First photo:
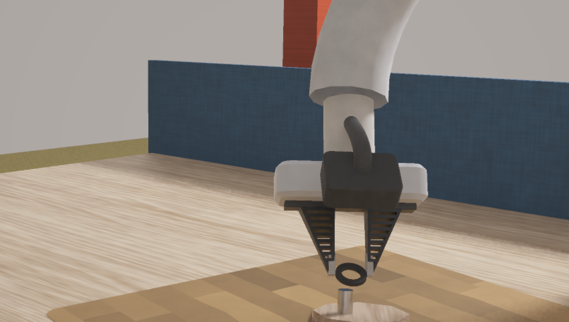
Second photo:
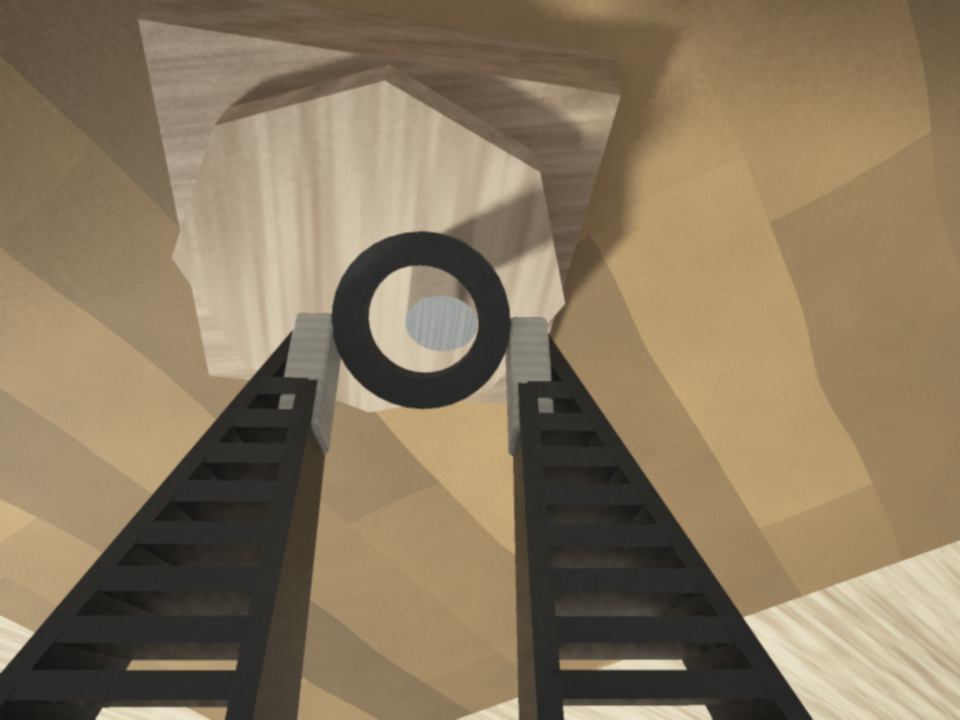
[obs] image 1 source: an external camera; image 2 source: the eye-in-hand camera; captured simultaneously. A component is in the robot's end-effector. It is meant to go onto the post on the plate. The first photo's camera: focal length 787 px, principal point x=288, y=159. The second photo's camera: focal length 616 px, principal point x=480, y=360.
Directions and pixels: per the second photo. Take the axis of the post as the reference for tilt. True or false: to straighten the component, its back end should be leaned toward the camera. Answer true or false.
false
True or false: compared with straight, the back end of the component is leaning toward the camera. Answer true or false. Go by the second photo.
true
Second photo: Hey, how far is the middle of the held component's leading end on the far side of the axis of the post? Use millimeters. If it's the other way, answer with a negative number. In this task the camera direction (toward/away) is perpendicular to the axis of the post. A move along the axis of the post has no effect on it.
-12.3
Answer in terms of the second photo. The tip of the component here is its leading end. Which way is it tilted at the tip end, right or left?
right
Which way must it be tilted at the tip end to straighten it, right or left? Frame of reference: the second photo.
left
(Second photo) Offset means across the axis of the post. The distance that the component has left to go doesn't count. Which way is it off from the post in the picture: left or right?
Left
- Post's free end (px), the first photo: x=345, y=289
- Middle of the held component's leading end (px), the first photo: x=350, y=276
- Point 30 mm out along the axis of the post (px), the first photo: x=346, y=255
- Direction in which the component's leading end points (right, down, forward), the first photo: [-0.11, 0.85, 0.51]
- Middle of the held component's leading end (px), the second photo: x=423, y=319
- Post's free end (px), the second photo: x=441, y=324
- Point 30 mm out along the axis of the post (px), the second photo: x=434, y=450
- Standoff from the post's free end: 13.9 mm
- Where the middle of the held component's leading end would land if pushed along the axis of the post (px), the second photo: x=428, y=268
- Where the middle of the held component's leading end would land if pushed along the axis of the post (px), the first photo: x=350, y=292
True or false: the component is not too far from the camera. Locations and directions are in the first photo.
True
